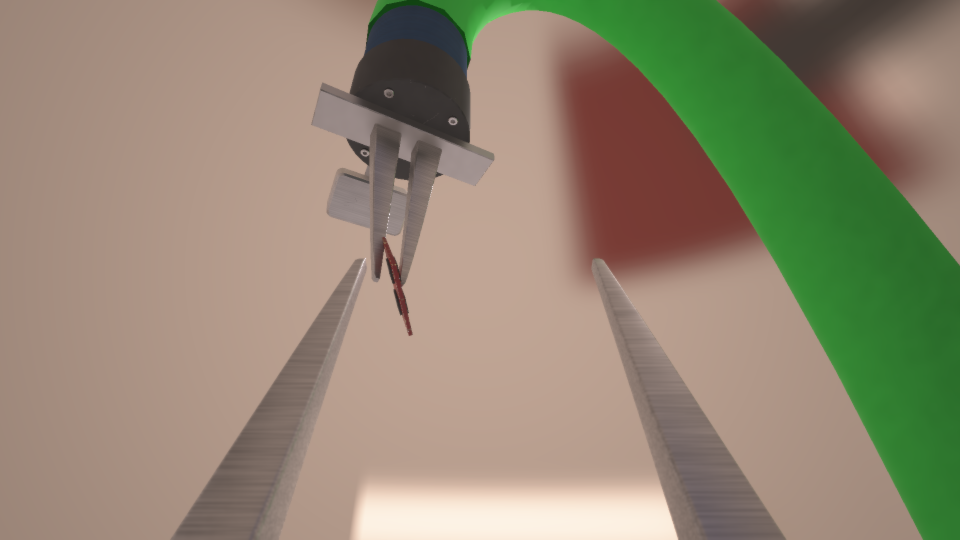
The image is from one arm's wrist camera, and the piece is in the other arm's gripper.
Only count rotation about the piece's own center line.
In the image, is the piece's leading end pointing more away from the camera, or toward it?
toward
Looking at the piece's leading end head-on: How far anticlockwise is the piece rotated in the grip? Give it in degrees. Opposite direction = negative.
31
